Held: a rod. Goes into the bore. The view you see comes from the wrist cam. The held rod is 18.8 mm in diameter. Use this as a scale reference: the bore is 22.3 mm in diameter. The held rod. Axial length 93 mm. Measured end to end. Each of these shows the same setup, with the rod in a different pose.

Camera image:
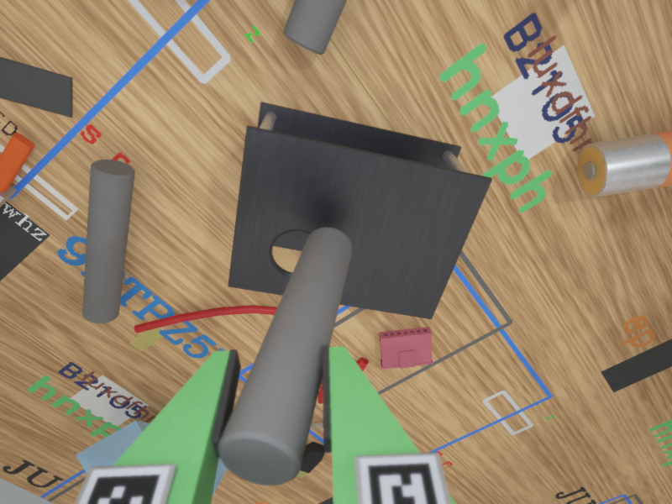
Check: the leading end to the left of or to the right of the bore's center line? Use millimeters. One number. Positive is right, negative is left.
+13.4
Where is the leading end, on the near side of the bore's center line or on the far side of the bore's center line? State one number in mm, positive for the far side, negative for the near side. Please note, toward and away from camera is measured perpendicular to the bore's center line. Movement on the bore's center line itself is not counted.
-11.8
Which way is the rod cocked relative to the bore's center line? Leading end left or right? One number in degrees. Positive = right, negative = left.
+11
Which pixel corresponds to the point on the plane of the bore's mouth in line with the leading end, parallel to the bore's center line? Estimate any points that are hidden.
(328,231)

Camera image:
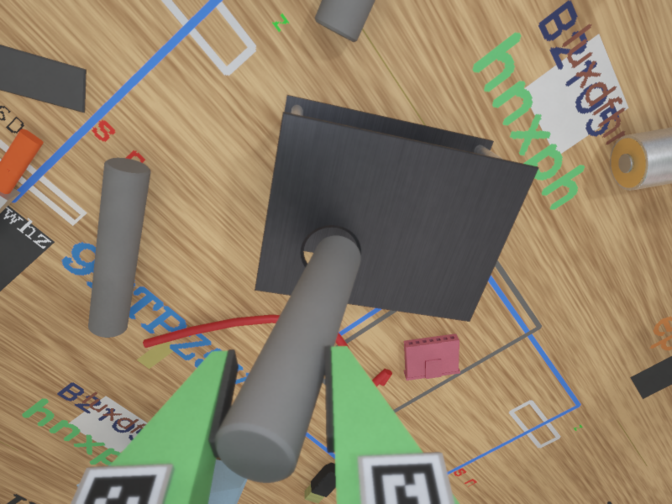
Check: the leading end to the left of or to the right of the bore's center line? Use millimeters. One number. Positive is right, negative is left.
+2.9
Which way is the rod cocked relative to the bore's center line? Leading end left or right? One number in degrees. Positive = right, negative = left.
+16
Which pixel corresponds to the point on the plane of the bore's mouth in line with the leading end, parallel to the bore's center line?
(337,252)

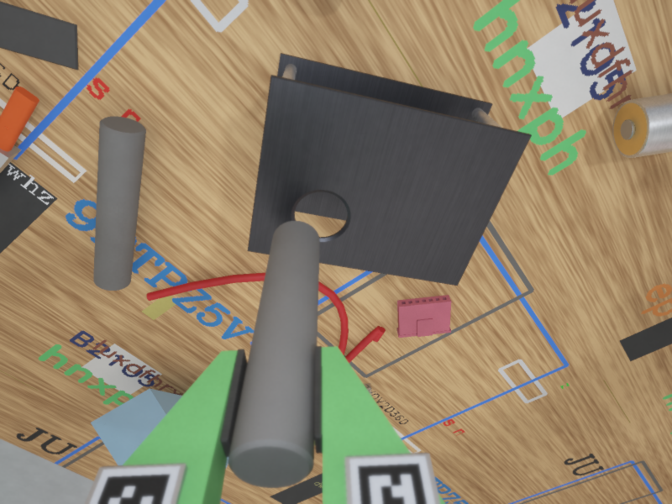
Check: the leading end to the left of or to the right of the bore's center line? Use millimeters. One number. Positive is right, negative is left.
-9.7
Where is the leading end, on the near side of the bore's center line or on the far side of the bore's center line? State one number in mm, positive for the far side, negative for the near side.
+4.2
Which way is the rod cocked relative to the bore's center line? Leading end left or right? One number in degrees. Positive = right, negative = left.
+1
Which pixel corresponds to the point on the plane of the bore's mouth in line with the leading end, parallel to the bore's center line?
(297,224)

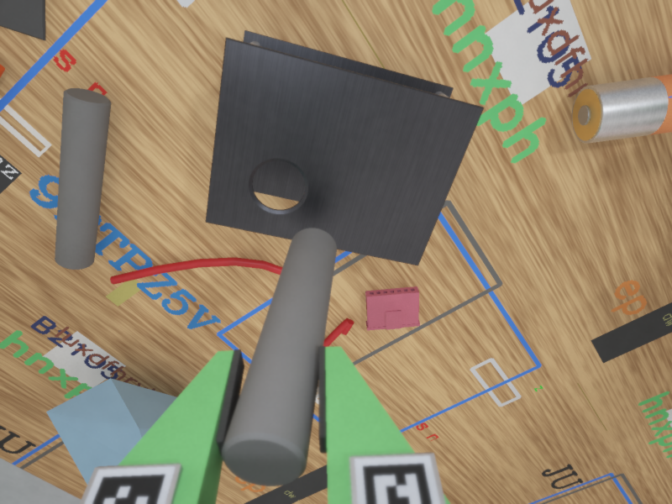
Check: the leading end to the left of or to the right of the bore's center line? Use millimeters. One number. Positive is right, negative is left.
+17.1
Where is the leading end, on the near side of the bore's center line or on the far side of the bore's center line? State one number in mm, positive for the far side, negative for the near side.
+15.9
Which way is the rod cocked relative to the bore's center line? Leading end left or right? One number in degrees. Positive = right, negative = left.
+6
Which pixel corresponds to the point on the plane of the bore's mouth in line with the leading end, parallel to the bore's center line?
(314,225)

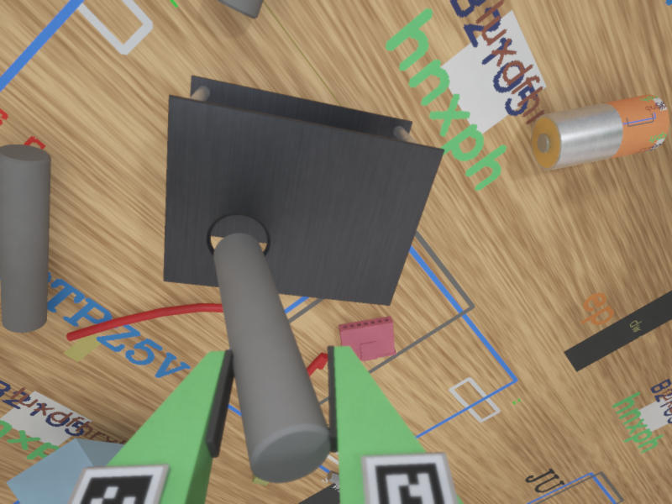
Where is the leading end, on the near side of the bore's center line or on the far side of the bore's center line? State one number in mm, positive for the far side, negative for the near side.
+3.8
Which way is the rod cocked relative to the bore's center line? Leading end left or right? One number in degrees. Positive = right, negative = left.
-11
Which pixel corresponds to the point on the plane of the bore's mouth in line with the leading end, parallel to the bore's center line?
(238,249)

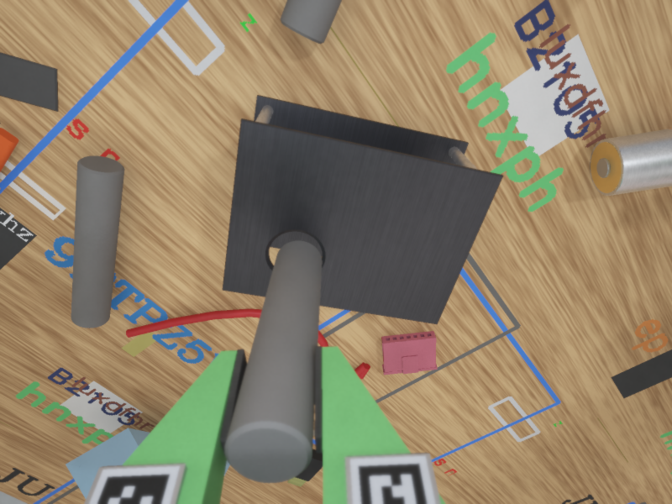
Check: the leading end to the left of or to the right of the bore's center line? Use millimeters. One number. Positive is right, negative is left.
+1.7
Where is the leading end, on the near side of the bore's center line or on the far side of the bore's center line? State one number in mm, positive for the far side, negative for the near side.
+0.1
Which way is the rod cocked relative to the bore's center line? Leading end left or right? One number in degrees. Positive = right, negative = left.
+2
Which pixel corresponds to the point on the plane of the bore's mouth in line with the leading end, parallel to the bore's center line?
(299,256)

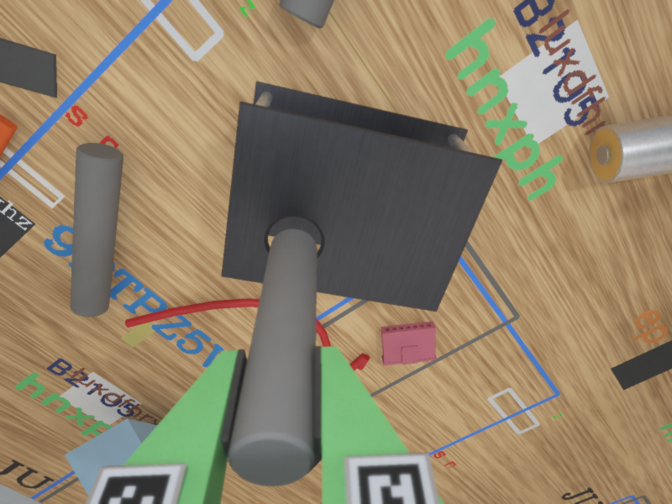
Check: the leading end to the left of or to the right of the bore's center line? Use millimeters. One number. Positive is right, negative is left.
0.0
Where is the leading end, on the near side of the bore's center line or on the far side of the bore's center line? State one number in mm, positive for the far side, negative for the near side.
0.0
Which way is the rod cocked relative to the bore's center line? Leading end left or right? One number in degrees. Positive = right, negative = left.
0
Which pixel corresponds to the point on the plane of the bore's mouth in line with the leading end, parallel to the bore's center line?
(294,241)

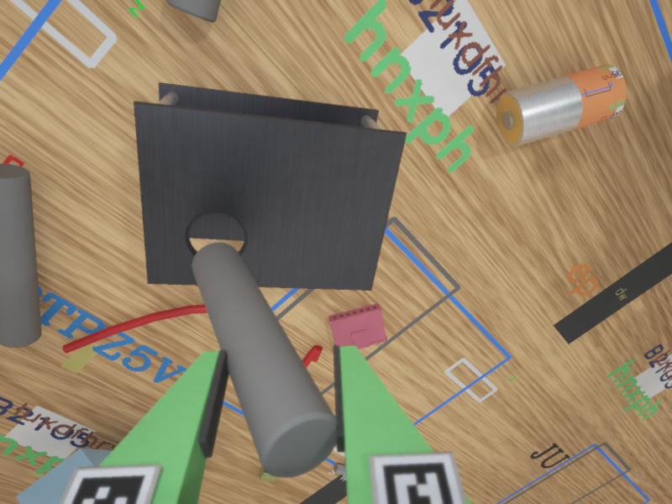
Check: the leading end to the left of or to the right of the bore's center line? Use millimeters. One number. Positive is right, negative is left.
+1.3
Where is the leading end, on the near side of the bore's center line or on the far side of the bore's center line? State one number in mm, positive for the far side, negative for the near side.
+4.9
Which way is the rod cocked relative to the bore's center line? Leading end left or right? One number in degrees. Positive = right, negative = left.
-15
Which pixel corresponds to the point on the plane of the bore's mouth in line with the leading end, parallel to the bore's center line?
(218,249)
